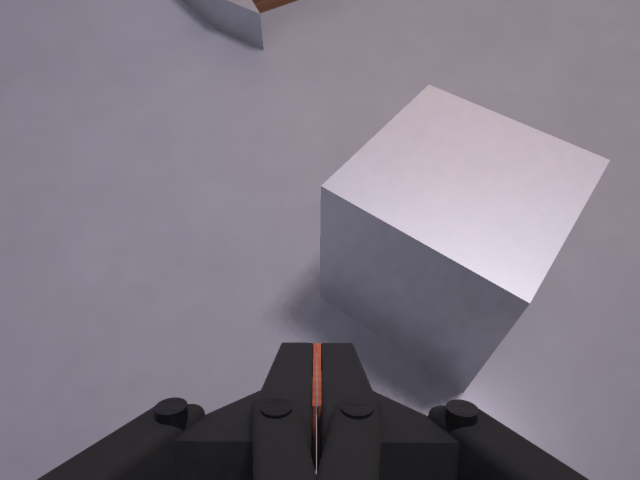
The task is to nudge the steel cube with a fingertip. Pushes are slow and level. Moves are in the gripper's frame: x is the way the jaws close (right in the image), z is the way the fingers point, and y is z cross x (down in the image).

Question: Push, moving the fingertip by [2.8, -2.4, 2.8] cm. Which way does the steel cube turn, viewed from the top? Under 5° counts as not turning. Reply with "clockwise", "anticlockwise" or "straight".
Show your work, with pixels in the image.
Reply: The push goes from [316, 391] to [424, 251].
In the image, it goes mostly up.
The center of mass is at [445, 237]. Projected to the push's height, it's at [456, 207].
The push's line passes through the center of mass.
Pushing up, through the center of mass, slides it with almost no turn.
Answer: straight

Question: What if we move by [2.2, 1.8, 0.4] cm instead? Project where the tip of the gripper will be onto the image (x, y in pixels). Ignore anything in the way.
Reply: [414, 456]

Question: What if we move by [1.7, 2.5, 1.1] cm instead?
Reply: [384, 463]

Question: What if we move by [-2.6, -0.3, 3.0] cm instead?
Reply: [223, 324]

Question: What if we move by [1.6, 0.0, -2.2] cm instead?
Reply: [413, 461]

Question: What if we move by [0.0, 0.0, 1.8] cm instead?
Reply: [317, 354]

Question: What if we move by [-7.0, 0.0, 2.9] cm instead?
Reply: [61, 334]
